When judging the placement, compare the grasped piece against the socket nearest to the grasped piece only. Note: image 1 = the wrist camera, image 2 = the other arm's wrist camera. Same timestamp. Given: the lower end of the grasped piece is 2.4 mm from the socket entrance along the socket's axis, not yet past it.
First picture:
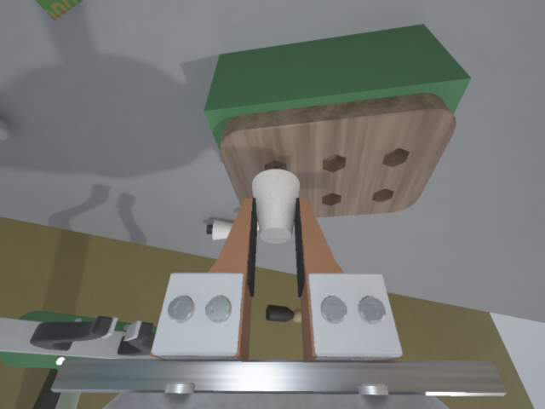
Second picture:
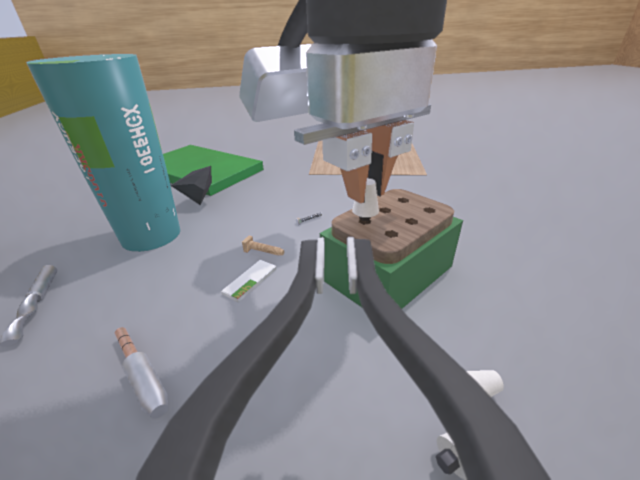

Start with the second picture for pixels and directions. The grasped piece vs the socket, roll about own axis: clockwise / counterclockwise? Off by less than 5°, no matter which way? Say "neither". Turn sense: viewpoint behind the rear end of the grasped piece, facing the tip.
Clockwise

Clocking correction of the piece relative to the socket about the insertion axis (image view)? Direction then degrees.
CCW 7.3 deg
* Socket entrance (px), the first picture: (275, 169)
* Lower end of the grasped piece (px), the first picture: (275, 174)
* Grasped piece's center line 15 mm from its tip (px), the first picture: (275, 207)
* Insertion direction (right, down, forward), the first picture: [0.01, -0.81, 0.59]
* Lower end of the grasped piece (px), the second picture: (365, 218)
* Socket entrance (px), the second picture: (364, 221)
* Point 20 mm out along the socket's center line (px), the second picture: (366, 193)
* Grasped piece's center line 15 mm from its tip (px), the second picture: (366, 197)
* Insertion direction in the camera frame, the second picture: [0.03, 0.83, 0.56]
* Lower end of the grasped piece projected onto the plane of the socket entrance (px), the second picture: (364, 221)
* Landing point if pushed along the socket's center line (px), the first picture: (275, 169)
